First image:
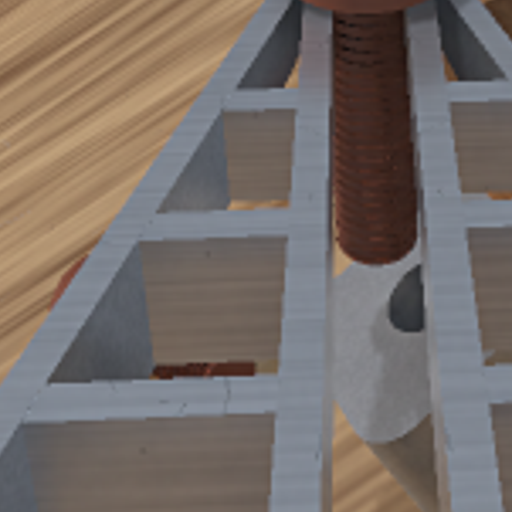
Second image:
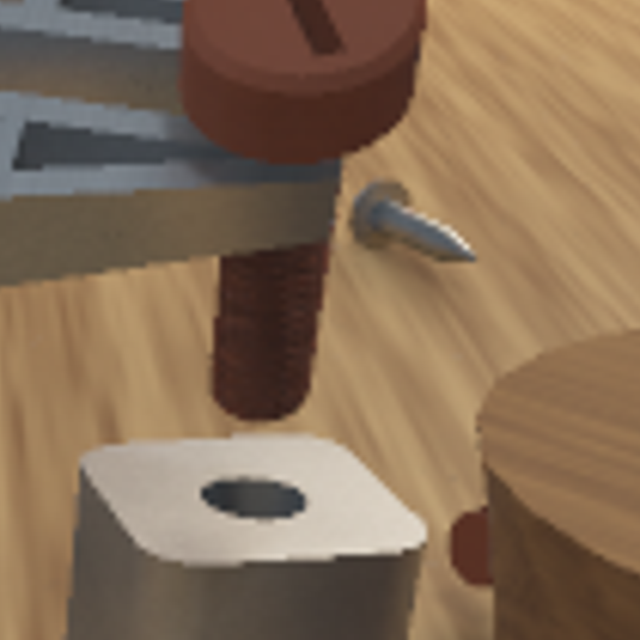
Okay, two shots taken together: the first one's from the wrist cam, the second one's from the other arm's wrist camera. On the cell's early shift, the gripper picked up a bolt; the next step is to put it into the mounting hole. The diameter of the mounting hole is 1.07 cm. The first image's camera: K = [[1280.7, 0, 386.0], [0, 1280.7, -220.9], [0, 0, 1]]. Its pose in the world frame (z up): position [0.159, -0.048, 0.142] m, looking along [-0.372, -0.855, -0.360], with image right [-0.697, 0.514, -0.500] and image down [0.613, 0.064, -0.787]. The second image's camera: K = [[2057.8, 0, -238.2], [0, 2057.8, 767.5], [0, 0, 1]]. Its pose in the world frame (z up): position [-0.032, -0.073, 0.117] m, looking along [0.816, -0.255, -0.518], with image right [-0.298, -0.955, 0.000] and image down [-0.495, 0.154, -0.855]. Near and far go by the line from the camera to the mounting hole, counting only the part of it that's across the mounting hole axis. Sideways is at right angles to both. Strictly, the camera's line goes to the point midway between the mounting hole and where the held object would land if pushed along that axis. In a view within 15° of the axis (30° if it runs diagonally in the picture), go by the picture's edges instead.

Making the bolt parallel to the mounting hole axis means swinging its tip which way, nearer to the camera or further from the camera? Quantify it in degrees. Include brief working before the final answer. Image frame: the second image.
If it were straight, the bolt would be seen about 70° from end-on
It's seen about 41° from end-on
Its back end leans 70 - 41 = 29° nearer to the camera, so its tip points further from the camera
Answer: nearer, 29°
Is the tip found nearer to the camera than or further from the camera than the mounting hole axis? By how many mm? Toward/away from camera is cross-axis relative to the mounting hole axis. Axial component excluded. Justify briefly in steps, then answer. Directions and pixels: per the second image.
The second image: tip at [259, 387], mounting hole at [253, 497]
The first image: tip at [377, 237], mounting hole at [425, 294]
Let g be the gap along the axis, d the offset away from the second image's camera, and s the offset to the right in the second image
s ≈ -0.9 mm
In the second image it looks 10.7 mm out along the axis: 0.92 g + 0.39 d = 10.7
In the first image it looks -0.4 mm across the axis (right is positive): -0.93 d + 0.37 s = -0.4
Solving: g = 11.6 mm, d = 0.1 mm
Answer: further, 0.1 mm
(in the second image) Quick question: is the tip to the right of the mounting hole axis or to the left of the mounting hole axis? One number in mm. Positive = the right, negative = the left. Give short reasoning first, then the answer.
Tip at [259, 387], mounting hole at [253, 497]
Gap along the axis ≈ 11.6 mm
Pushed straight in, it lands at [245, 496]
Its miss has a component of 8.9 px to the left
Scale that way ≈ 10.15 px/mm
Offset = 8.9 / 10.15 = 0.9 mm
Answer: -0.9
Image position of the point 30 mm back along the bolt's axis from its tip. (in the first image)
[370, 24]
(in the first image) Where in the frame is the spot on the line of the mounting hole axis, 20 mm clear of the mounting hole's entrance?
[341, 185]
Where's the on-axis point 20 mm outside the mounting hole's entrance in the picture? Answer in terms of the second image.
[279, 305]
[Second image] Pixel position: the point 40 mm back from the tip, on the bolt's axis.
[297, 59]
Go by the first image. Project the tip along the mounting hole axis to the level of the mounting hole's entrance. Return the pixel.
[424, 300]
